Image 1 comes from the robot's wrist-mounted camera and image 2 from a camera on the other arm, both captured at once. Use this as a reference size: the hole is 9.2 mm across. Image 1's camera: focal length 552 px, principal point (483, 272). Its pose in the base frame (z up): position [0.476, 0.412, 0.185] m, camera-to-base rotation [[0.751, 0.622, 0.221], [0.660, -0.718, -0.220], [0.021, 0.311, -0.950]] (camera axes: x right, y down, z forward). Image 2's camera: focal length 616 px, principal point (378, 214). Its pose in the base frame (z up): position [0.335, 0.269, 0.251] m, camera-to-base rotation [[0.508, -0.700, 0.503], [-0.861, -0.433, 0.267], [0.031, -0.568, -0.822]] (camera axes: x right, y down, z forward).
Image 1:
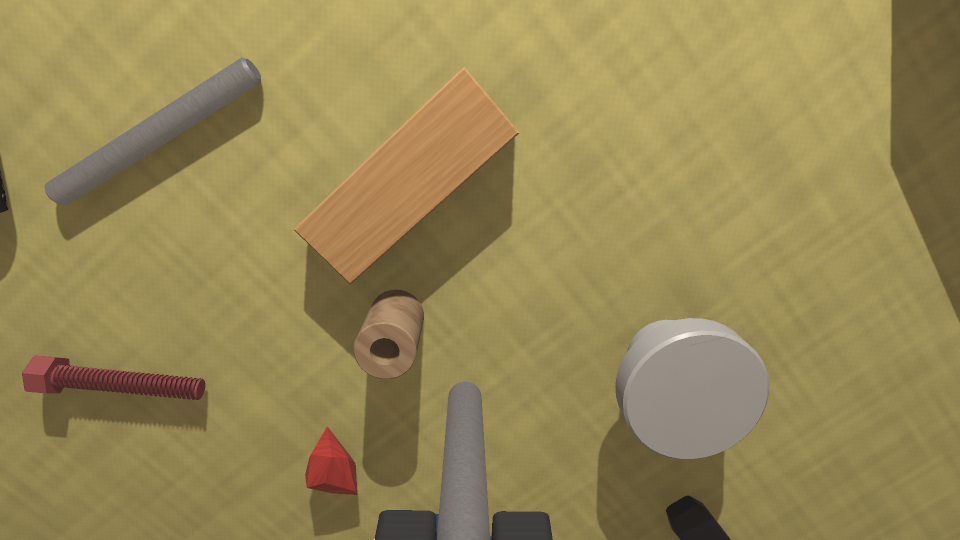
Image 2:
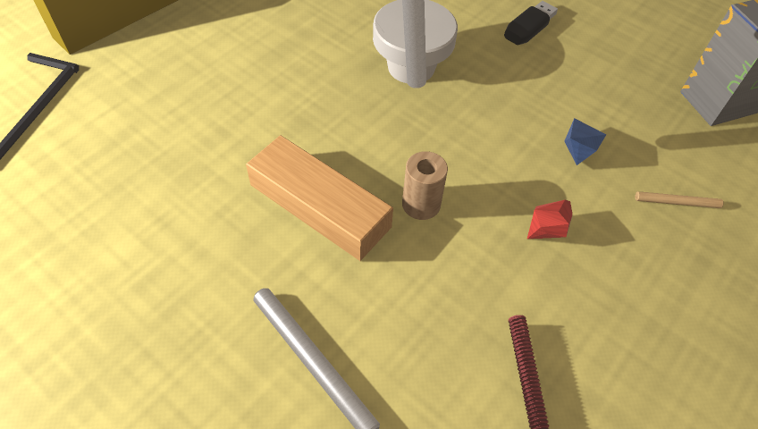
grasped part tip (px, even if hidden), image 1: (464, 395)
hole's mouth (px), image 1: (384, 351)
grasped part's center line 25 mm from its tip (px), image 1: (464, 444)
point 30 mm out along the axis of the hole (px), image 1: (367, 403)
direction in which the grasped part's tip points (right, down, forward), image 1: [-0.03, -0.20, 0.98]
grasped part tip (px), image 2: (416, 82)
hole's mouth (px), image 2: (426, 166)
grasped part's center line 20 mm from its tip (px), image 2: (415, 48)
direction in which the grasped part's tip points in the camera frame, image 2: [0.08, 0.56, 0.83]
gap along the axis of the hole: 29.2 mm
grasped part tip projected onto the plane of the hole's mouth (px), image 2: (411, 127)
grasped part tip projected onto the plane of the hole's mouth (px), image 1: (466, 346)

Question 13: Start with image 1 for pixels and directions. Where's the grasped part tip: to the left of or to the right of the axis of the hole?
right

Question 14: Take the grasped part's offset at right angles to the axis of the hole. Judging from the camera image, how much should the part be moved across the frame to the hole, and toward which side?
24.4 mm toward the left

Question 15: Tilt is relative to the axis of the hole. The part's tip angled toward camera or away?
away

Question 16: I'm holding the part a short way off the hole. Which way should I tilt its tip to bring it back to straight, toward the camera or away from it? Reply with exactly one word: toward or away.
toward

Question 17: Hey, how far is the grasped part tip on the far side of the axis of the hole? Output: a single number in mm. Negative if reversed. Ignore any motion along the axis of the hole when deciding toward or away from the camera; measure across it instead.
-6.3

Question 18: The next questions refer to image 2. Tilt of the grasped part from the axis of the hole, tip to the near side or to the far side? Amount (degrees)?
far side, 1.7 deg

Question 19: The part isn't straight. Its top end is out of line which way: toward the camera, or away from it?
toward
